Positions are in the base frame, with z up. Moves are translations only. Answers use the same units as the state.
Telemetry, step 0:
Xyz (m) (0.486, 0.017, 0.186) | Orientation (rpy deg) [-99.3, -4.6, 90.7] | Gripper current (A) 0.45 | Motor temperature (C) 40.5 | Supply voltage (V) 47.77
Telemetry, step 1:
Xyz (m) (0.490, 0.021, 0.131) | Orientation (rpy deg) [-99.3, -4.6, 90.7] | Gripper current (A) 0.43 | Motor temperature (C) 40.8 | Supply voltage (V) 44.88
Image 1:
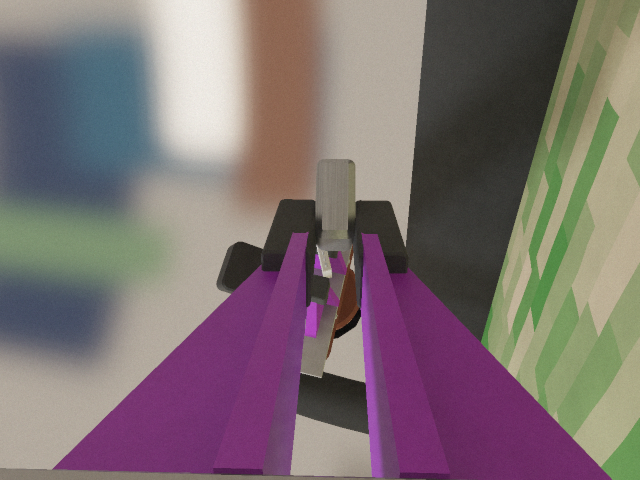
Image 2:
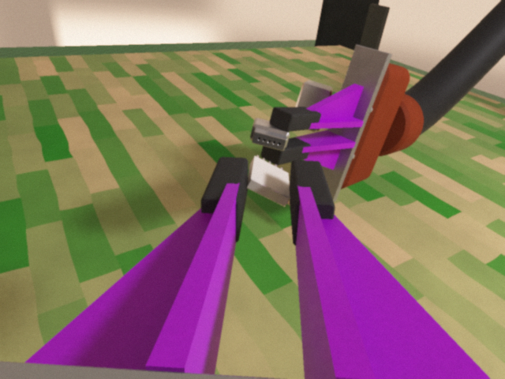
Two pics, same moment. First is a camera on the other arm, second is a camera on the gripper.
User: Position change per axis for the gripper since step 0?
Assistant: (0.004, 0.004, -0.055)
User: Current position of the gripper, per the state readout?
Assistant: (0.490, 0.021, 0.131)
